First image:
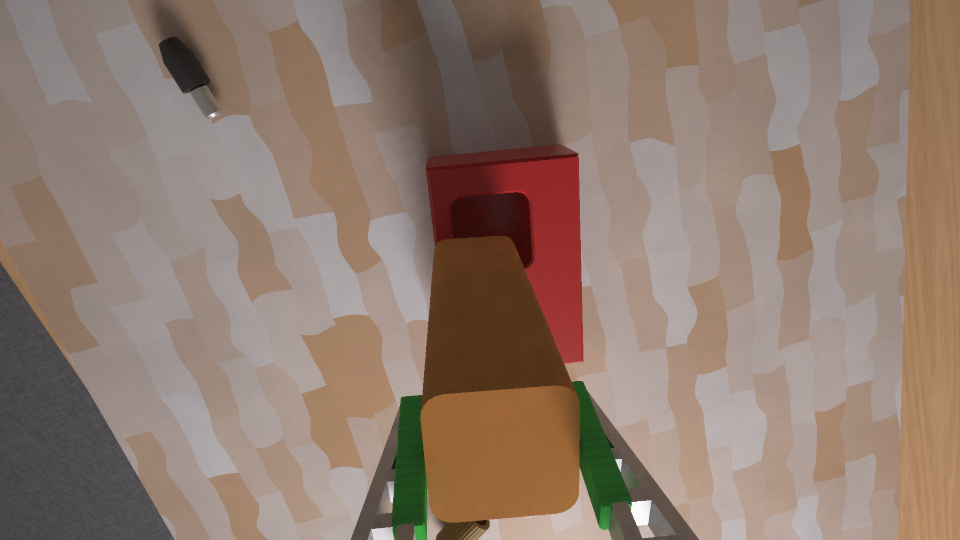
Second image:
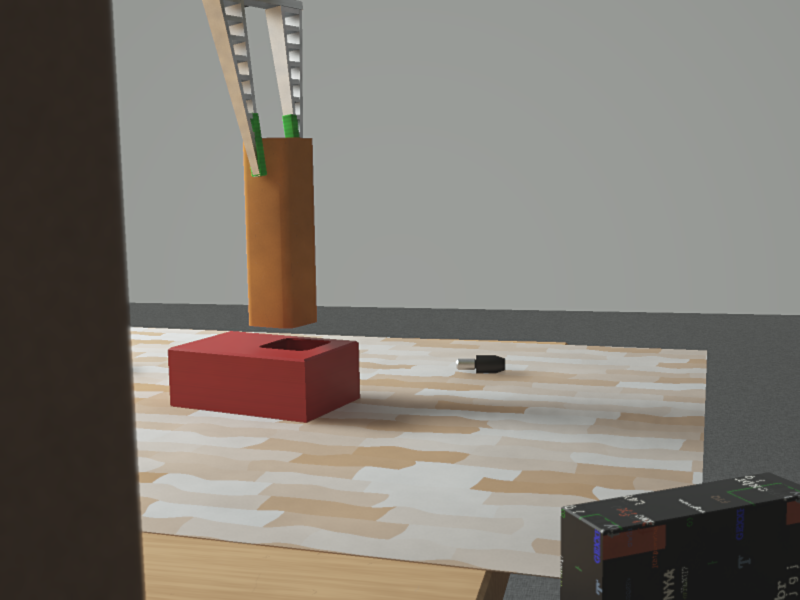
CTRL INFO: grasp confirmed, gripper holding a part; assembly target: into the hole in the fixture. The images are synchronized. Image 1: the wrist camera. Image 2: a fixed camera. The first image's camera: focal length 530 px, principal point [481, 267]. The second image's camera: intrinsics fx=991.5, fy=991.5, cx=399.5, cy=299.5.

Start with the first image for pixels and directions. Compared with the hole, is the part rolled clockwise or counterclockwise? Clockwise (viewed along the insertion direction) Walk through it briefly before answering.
Across its tip, its midline runs from [436, 278] to [515, 273]
Matched to the hole, that would run from [436, 279] to [515, 271]
So it's rolled about 2° clockwise
=> clockwise
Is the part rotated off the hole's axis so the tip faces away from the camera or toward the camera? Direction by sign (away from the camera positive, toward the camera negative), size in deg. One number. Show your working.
If it were straight, the part would be seen about 20° from end-on
It's seen about 20° from end-on
Its tail end leans 20 - 20 = 0°
=> 0
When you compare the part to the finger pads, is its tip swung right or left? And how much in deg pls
right, 1°
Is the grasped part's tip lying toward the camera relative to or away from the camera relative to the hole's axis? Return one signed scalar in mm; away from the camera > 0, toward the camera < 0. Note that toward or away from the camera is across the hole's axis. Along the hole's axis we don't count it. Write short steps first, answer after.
The first image: tip at [475, 275], hole at [492, 233]
The second image: tip at [283, 323], hole at [295, 344]
Let g be the gap along the axis, d the offset away from the first image's camera, and s the offset to the right in the first image
s ≈ -11.3 mm
In the first image it looks 14.6 mm out along the axis: 0.28 g + 0.96 d + 0.08 s = 14.6
In the second image it looks 13.5 mm out along the axis: 0.98 g + 0.08 d - 0.17 s = 13.5
Solving: g = 10.8 mm, d = 13.0 mm
=> +13.0
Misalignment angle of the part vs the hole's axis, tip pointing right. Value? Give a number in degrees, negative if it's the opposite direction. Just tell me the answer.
+1
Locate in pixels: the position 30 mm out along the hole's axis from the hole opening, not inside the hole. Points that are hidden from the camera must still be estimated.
[499, 254]
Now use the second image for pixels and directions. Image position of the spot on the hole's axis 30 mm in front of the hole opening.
[294, 296]
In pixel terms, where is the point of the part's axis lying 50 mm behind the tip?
[281, 245]
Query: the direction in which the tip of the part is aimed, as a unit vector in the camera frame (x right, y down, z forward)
[0.01, 0.99, 0.13]
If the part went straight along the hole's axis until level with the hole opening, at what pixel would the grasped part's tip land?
[284, 340]
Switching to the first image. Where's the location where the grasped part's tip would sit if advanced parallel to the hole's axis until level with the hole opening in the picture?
[474, 267]
